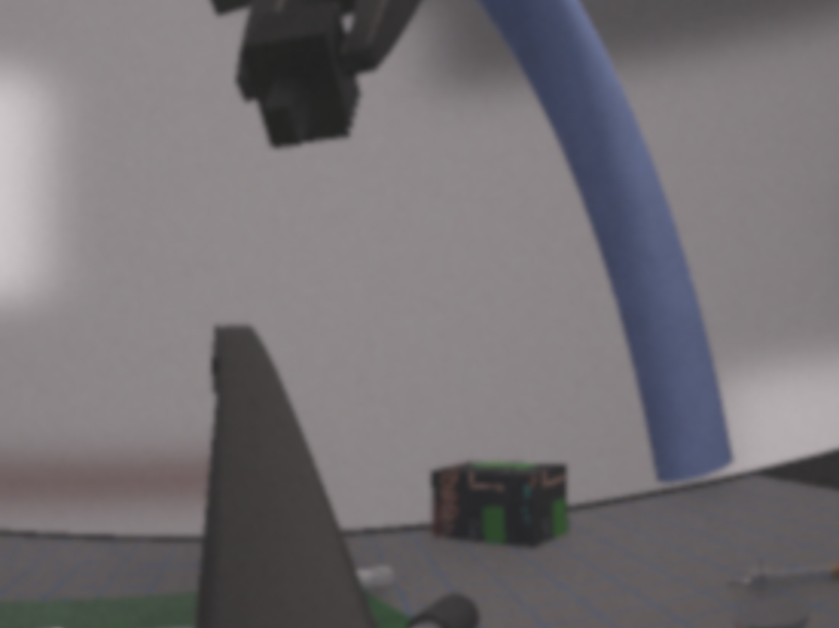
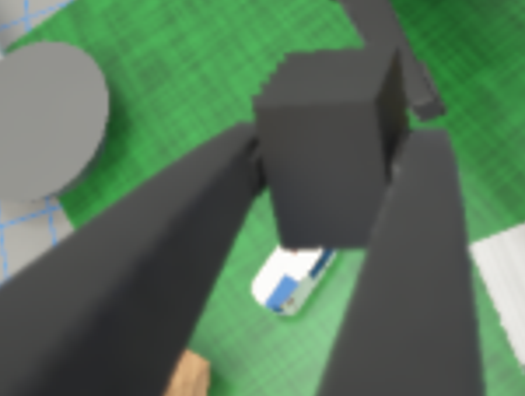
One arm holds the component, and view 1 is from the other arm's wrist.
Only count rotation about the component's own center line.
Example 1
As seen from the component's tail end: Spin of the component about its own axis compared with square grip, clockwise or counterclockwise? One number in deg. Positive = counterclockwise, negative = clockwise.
6
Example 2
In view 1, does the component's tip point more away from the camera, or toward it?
Toward
